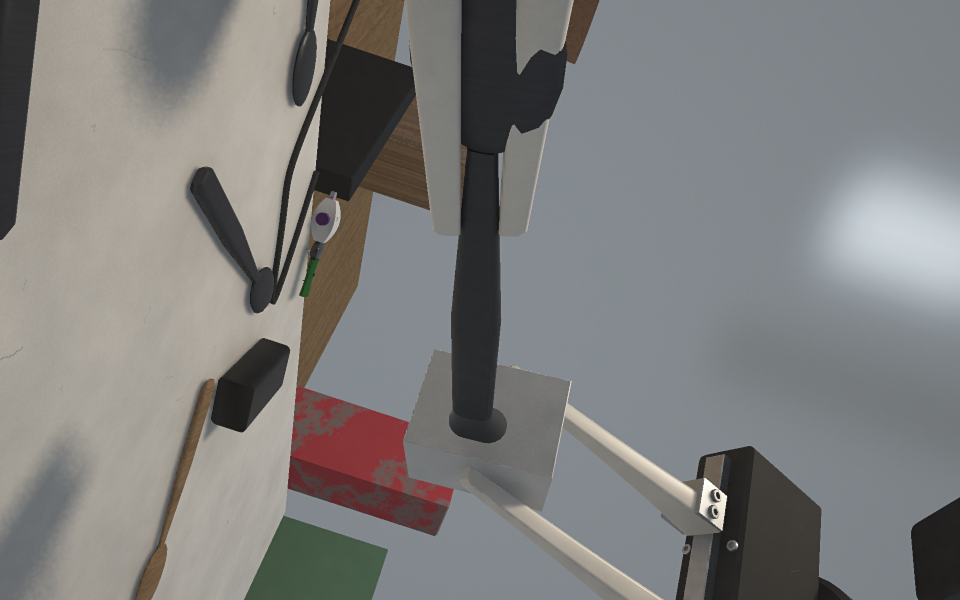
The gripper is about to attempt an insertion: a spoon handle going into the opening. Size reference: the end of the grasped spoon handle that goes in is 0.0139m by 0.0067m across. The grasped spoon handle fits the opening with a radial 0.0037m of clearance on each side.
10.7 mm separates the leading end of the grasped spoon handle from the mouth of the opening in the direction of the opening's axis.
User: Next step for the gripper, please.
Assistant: It's lined up and straight, so guide it straight in.

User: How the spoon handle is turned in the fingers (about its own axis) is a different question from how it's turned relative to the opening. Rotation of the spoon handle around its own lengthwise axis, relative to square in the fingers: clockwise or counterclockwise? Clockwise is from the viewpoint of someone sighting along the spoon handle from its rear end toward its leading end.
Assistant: Clockwise

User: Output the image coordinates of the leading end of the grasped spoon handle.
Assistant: (472, 414)

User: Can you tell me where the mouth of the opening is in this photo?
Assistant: (477, 422)

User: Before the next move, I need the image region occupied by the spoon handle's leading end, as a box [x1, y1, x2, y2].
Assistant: [460, 408, 483, 421]

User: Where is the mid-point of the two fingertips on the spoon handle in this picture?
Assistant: (479, 228)

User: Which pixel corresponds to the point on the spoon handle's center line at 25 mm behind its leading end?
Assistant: (473, 380)

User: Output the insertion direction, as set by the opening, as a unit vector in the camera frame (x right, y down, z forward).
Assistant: [-0.03, 0.57, 0.82]

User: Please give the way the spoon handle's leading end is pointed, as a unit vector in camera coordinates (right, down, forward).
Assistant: [-0.03, 0.57, 0.82]

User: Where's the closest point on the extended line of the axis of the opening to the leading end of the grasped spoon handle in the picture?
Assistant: (478, 409)

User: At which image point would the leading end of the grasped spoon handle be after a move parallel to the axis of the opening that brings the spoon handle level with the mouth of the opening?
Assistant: (471, 427)
